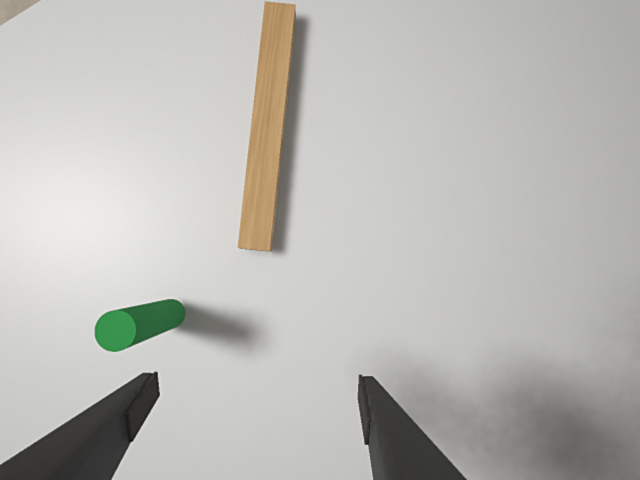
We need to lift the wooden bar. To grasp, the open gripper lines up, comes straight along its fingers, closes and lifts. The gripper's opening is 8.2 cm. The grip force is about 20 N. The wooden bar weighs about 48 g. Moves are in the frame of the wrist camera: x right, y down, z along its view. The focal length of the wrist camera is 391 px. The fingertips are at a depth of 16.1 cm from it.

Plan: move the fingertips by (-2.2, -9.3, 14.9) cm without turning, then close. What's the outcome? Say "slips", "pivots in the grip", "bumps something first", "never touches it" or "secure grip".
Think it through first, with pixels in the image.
Open fingertips: (208, 197) and (311, 199)
Their height above the table: 1.2 cm
Way in: clear.
The fingers overlap it by 0.6 cm from their tips.
Width at the pads: 2.5 cm
Once gripped, the pads press on it head-on.
Weight: about 48 g
Center of mass: (268, 126)
The pads can hold that.
Answer: secure grip

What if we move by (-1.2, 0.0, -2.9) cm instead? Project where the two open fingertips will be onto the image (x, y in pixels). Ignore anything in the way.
(88, 414) and (331, 417)

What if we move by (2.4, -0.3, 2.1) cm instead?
(229, 359) and (404, 361)

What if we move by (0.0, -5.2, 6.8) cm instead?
(207, 252) and (346, 255)

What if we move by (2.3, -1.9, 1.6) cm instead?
(224, 327) and (405, 330)

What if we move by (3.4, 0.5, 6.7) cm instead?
(264, 349) and (404, 351)

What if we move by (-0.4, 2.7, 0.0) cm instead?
(149, 448) and (348, 451)

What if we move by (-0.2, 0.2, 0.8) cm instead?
(161, 379) and (351, 382)
